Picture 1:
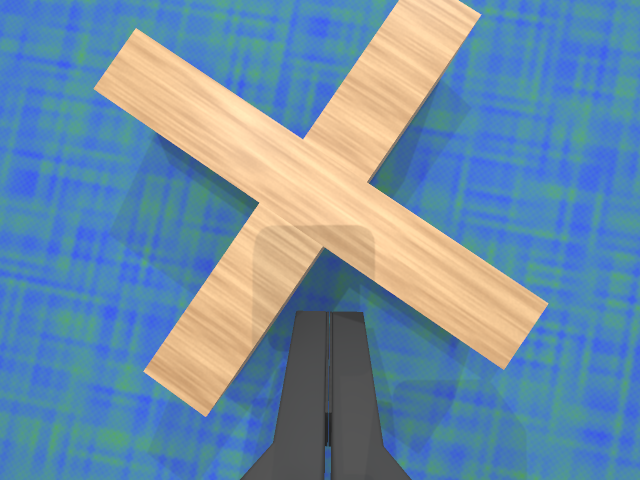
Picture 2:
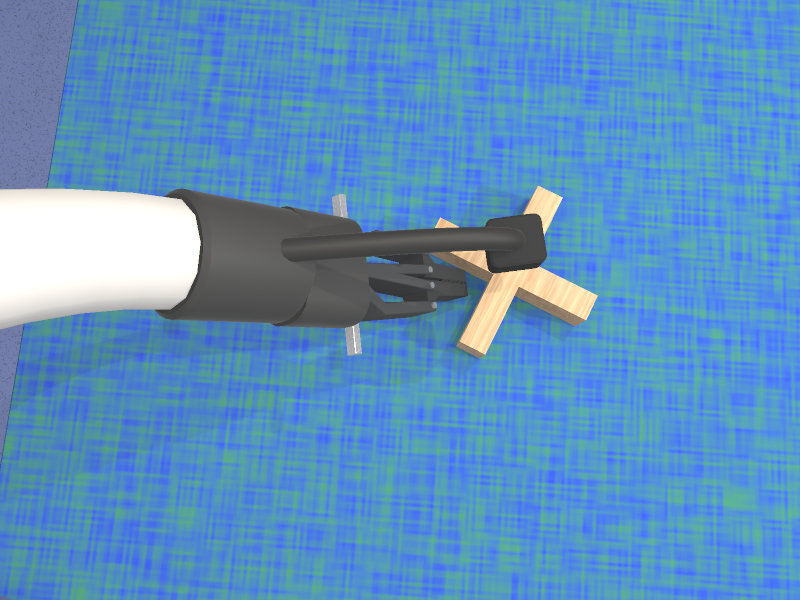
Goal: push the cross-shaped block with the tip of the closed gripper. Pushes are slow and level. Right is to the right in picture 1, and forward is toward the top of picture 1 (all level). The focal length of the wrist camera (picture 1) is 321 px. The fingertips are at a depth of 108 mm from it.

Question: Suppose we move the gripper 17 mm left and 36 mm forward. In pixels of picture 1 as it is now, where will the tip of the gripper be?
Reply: [278, 226]

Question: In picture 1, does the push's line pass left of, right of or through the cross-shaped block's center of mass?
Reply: Left of it

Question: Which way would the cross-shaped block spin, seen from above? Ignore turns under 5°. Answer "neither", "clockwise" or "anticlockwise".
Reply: clockwise
